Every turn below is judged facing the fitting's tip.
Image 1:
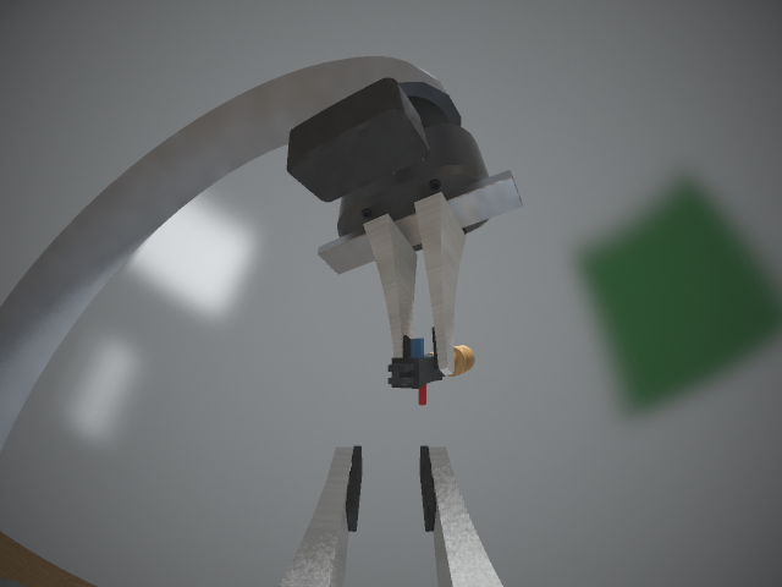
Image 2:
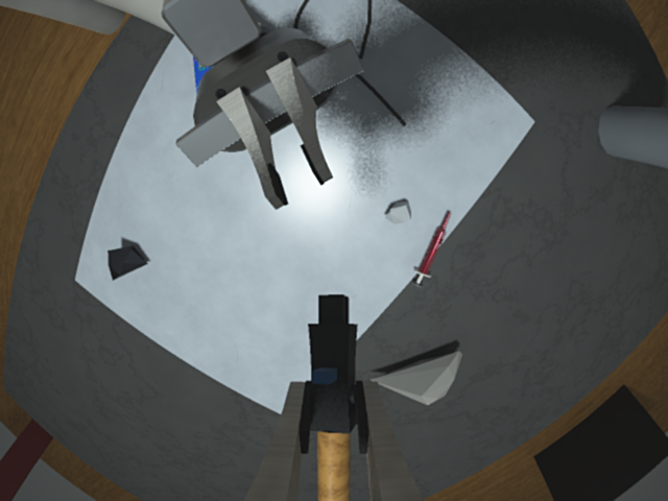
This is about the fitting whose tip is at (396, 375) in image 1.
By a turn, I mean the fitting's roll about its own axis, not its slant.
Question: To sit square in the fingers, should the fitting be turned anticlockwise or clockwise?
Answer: Anticlockwise

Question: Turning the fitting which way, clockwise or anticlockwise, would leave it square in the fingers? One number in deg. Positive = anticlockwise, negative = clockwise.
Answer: +14
